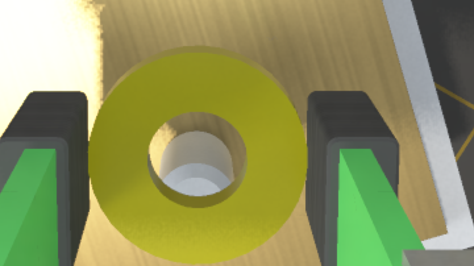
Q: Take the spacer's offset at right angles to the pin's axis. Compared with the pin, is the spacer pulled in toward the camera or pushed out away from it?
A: Pulled in
